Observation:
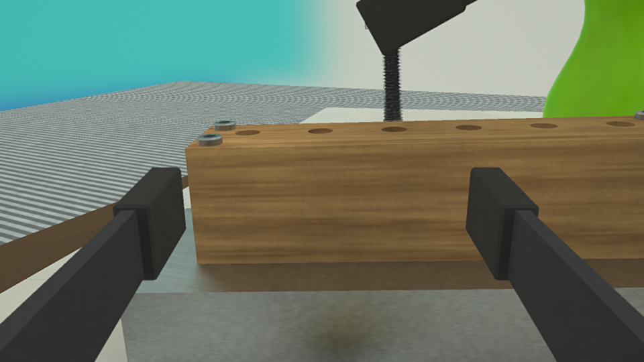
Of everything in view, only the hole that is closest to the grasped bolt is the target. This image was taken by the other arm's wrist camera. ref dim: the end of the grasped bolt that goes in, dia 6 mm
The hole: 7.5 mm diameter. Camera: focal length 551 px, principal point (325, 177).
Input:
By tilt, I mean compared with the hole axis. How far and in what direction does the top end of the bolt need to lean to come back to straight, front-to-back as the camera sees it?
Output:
6° toward the camera
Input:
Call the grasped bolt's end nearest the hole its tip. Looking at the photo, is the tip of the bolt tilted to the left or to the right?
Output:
To the right.
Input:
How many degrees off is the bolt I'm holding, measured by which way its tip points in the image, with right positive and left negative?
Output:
2°
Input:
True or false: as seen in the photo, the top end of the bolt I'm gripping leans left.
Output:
True
